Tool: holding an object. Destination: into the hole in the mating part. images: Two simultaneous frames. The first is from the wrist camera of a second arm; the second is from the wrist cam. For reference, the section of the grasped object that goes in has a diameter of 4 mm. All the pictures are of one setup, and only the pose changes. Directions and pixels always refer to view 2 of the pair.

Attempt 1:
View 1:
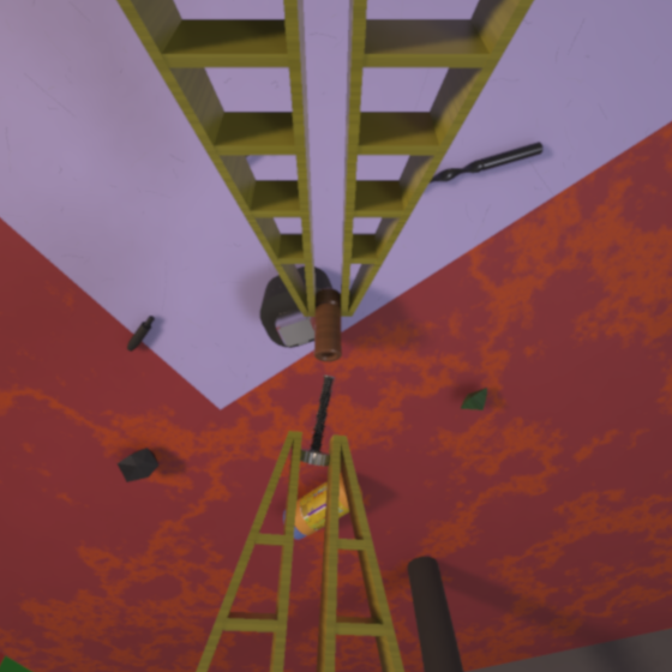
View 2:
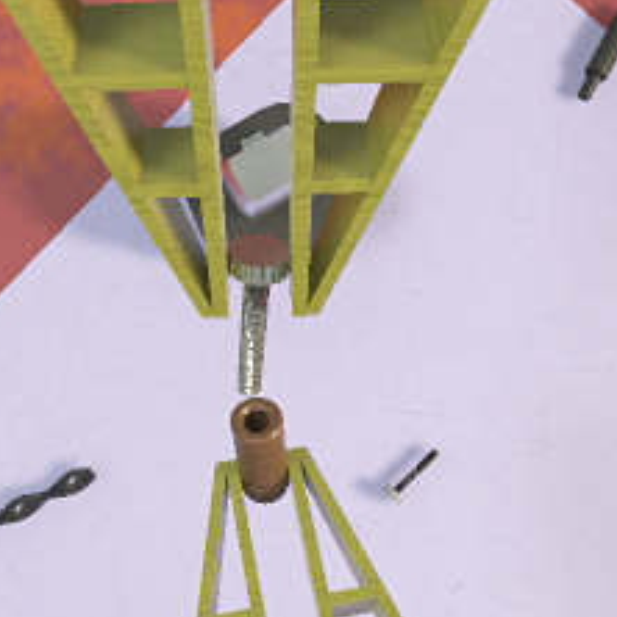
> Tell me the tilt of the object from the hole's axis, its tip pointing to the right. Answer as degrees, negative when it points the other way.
-10
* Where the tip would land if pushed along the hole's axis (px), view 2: (251, 408)

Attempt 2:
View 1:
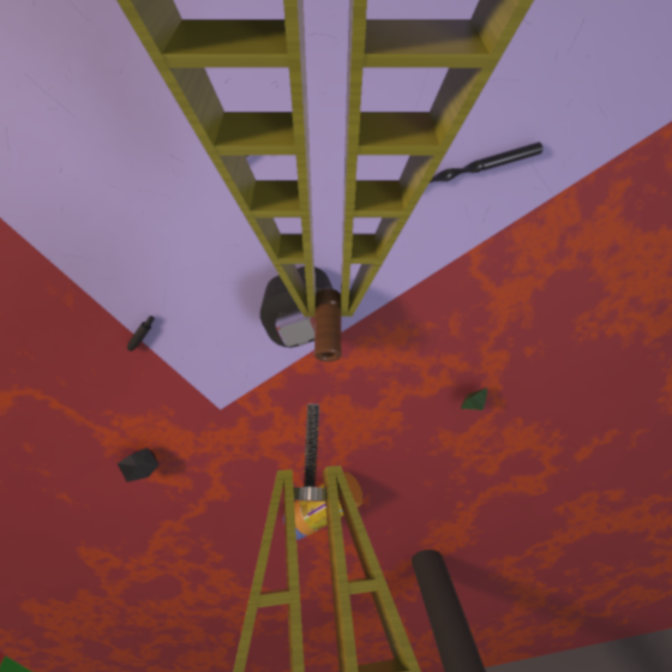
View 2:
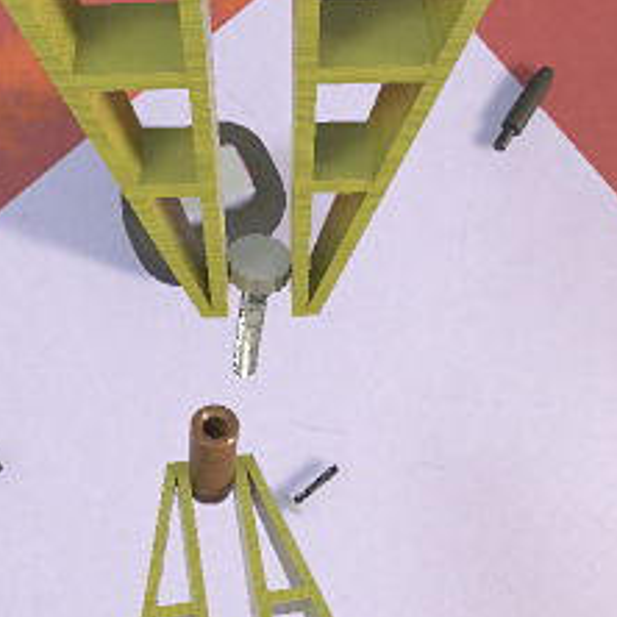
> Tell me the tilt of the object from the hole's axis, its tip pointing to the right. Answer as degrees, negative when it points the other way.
-1
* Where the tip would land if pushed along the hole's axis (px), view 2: (237, 418)
